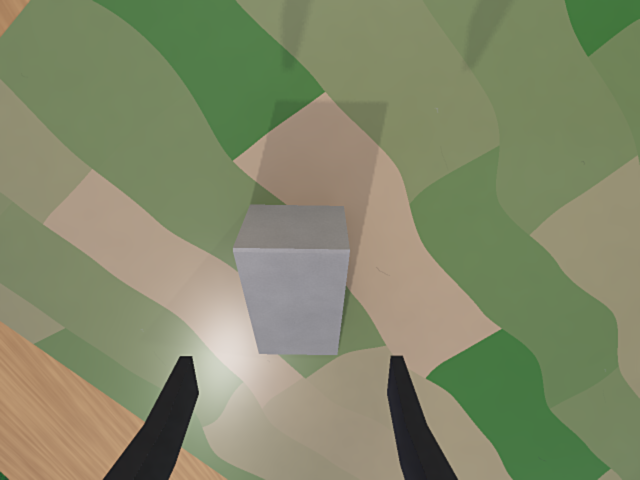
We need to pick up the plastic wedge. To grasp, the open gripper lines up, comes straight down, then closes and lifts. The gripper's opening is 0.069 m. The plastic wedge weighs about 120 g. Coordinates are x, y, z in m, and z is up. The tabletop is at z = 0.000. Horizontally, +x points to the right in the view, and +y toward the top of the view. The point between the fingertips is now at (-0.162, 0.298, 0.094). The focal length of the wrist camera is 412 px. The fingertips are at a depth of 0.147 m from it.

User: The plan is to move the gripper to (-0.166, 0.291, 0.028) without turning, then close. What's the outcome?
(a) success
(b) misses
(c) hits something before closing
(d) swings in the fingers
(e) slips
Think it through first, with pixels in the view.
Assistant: Open fingertips: (224, 288) and (360, 288)
Their height above the table: 0.028 m
Way in: clear.
The fingers overlap it by 0.010 m from their tips.
Width at the pads: 0.049 m
Once gripped, the pads press on it head-on.
Weight: about 120 g
Center of mass: (296, 278), 0.002 m horizontally from the middle of where it's gripped
The pads can hold that.
Answer: a

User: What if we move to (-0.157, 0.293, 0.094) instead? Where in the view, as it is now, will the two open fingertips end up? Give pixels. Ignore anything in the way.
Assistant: (210, 384) and (400, 384)

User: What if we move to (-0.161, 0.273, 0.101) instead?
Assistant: (202, 439) and (389, 439)

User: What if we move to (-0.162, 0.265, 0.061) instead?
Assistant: (224, 374) and (372, 374)

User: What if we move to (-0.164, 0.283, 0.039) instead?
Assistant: (225, 314) and (365, 314)
